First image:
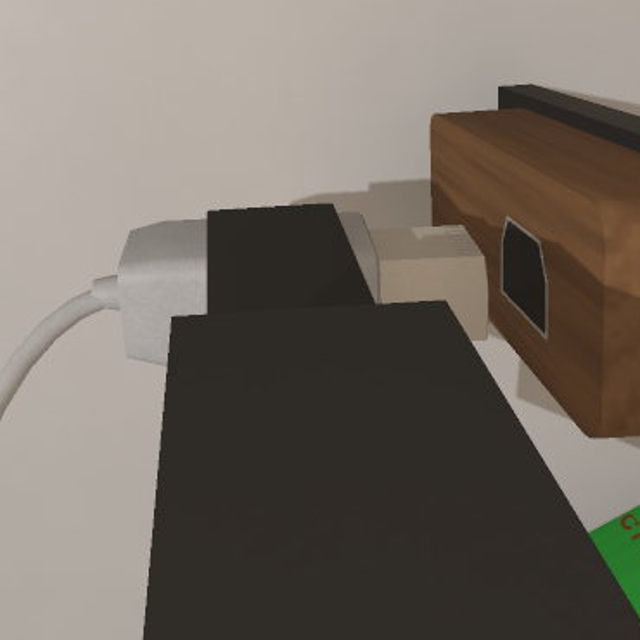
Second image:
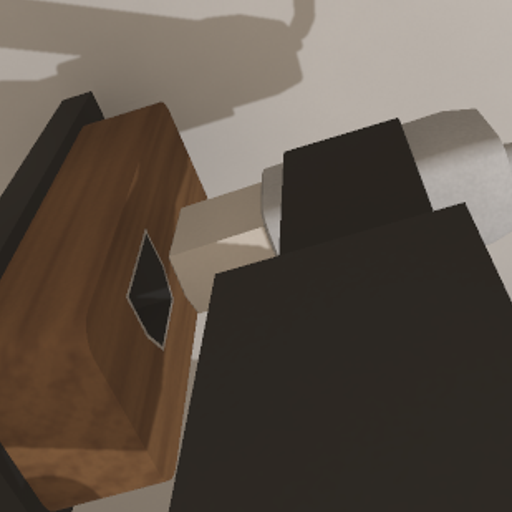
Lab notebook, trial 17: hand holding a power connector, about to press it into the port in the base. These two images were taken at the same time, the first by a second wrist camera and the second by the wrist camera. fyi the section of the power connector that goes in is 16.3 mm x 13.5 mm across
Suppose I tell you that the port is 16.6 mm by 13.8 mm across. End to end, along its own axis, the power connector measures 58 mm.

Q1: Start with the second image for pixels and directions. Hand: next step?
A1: Turn the power connector 6° counterclockwise, as seen from its back end. Shift the power connector 3.3 mm down in the image and 1.4 mm toward the camera. Then push it straight in.
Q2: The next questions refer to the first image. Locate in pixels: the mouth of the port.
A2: (522, 271)
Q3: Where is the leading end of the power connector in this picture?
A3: (473, 276)
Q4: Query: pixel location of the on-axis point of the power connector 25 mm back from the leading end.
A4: (322, 283)
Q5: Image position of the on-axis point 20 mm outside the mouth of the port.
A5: (399, 278)
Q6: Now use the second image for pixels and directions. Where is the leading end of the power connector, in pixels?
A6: (187, 262)
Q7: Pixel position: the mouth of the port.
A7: (152, 292)
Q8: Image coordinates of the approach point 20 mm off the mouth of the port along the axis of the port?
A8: (259, 262)
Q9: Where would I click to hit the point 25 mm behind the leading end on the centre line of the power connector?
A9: (320, 220)
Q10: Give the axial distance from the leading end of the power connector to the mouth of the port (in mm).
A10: 6.9
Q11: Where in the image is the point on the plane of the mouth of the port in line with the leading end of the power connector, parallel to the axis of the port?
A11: (151, 273)
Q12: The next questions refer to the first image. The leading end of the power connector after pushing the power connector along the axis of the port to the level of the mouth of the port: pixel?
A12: (514, 274)
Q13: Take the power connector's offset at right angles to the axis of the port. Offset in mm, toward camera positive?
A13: -3.5 mm
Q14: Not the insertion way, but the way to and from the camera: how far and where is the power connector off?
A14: 3.5 mm too far from the camera
